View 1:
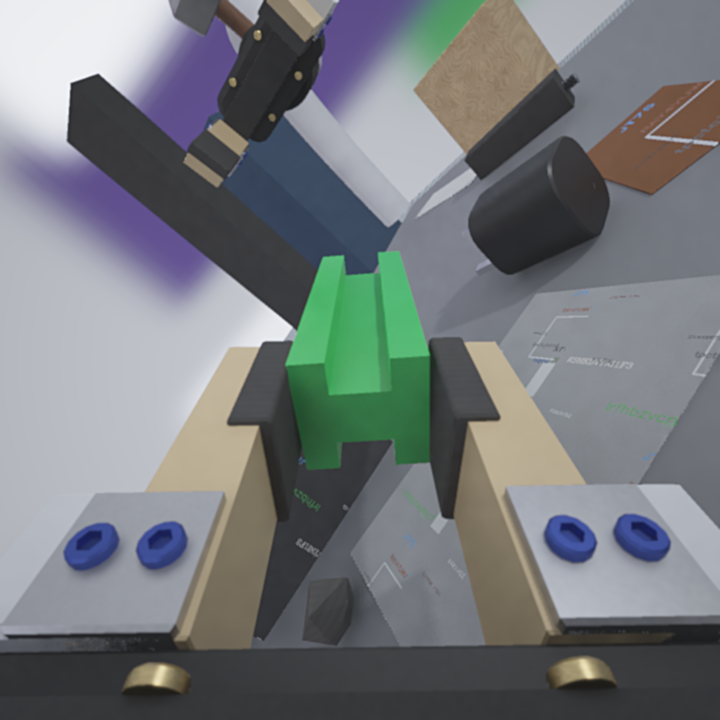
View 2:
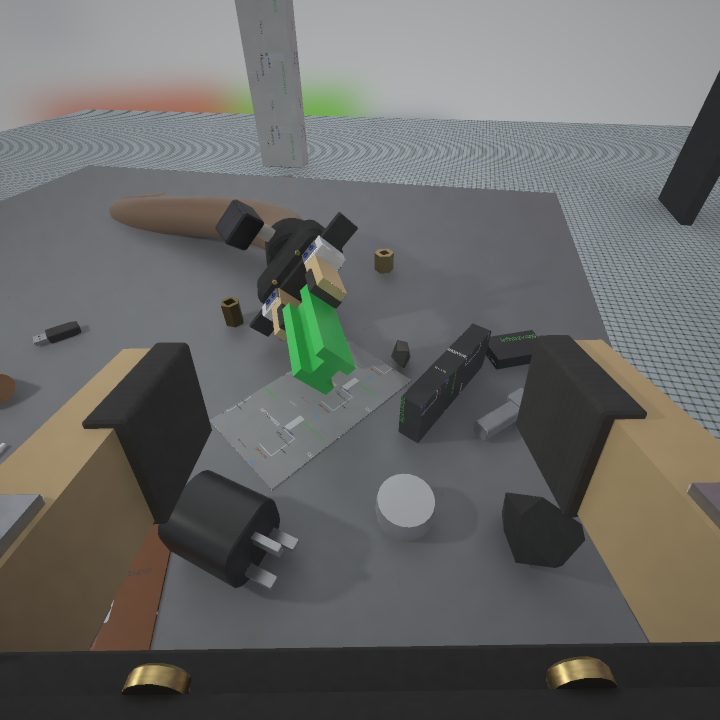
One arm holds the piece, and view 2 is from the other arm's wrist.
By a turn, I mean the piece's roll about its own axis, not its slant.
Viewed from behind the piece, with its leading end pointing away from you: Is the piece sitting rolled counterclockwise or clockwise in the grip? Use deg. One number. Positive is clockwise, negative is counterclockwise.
-4

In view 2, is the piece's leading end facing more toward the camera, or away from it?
Toward

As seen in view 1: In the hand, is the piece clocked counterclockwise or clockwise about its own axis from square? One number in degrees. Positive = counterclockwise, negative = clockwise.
4

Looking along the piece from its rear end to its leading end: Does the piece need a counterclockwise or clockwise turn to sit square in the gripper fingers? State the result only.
Clockwise
